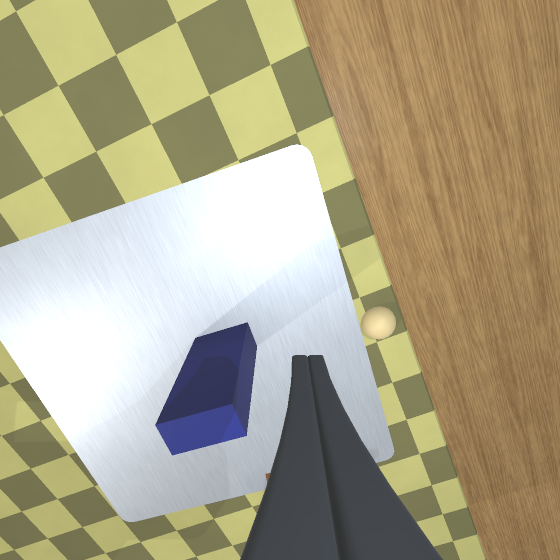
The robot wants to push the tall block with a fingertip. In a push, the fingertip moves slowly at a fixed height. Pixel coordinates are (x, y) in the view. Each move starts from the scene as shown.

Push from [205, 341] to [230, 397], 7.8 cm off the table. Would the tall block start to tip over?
Yes

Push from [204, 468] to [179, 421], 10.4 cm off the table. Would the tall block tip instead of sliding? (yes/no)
yes
